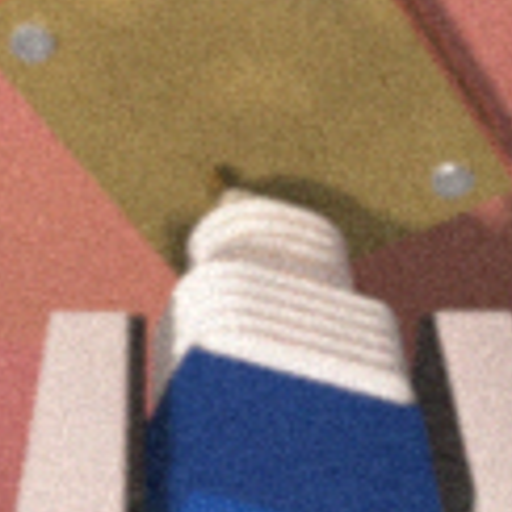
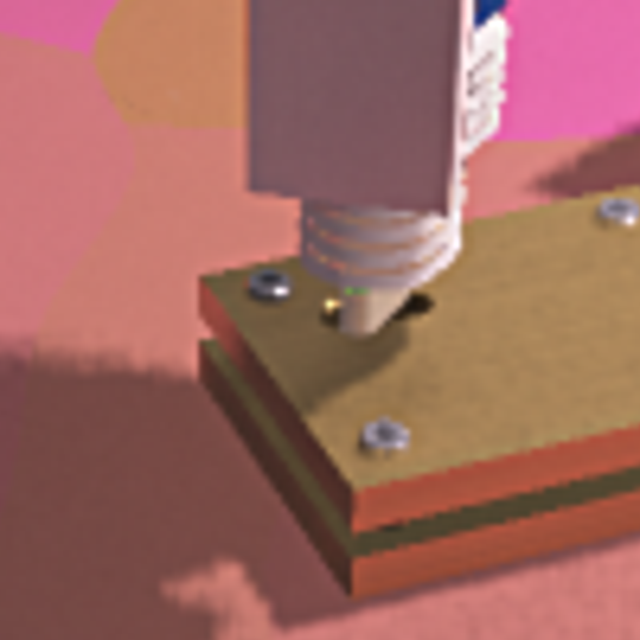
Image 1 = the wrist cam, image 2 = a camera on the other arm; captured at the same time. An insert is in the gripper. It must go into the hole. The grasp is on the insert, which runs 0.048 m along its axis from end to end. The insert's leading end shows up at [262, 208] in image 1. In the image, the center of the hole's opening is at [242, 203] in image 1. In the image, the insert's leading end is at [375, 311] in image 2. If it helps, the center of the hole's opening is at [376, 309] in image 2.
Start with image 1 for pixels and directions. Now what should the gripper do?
Roll the insert 36° clockwise, as seen from its back end. Shift the insert 2.2 mm to the left. Then guide it straight in.

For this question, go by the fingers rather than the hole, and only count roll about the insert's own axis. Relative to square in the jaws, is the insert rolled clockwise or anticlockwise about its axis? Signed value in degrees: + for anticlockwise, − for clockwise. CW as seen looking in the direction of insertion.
-21
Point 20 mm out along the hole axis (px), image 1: [248, 330]
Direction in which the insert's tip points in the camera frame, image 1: [0.00, -0.54, 0.84]
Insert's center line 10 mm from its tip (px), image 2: [379, 227]
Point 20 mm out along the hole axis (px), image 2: [383, 136]
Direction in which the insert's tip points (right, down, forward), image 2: [0.01, 0.82, 0.57]
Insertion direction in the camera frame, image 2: [0.01, 0.84, 0.55]
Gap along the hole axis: 1.1 mm
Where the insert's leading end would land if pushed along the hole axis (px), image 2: [374, 320]
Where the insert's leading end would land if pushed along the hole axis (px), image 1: [262, 202]
